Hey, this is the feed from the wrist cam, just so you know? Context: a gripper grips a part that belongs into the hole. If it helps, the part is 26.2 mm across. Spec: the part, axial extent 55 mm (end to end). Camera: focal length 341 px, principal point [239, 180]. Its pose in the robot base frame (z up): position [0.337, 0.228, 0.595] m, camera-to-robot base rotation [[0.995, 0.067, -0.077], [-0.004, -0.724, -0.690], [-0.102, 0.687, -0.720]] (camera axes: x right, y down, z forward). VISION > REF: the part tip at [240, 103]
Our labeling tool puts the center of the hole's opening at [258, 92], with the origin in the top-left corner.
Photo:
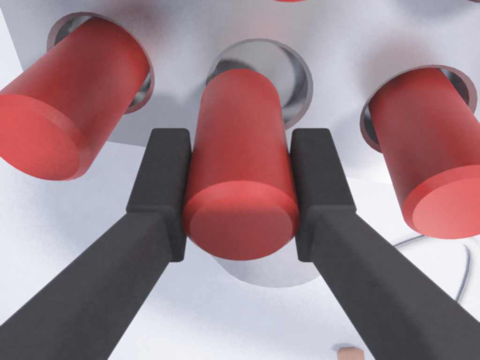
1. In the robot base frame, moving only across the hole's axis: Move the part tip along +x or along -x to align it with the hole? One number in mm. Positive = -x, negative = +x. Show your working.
Move right ≈ 5.5 mm, along [0.99, -0.12, 0.00]
Move farther from the camera ≈ -4.4 mm, along [-0.12, -0.99, 0.00]
x: 5.5 × 0.99 + -4.4 × -0.12 = 6.0 mm
=> -6.0
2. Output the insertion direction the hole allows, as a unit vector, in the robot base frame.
[0.00, 0.00, -1.00]
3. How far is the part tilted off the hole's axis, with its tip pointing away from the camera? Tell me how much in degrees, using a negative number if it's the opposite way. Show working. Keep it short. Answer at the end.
Tip at [240, 103]
50 mm back along its center line: [240, 215]
If it were straight, that would be at [218, 217]
The difference has a component of 4.5 px closer to the camera
At about 2.82 px/mm, that's 4.5 / 2.82 = 1.6 mm
Its tail end leans asin(1.6 / 50) = 2° that way, so its tip points farther from the camera
=> 2
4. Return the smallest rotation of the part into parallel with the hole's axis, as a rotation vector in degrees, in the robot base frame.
[1, -6, 0]
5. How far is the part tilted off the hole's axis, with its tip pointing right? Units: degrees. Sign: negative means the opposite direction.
-6
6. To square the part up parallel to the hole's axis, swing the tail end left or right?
left
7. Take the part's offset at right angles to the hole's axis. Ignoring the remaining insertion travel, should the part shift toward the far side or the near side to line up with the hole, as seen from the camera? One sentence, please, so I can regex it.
It should shift toward the near side.
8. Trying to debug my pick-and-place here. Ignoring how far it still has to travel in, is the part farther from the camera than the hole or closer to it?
Farther
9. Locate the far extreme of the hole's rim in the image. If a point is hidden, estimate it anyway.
[251, 131]
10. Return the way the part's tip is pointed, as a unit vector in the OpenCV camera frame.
[0.00, -0.68, 0.74]
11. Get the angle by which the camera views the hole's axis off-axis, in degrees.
29
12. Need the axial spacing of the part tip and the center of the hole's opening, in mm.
1.3
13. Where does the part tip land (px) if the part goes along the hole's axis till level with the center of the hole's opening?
[240, 101]
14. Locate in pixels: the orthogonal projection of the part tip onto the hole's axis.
[258, 94]
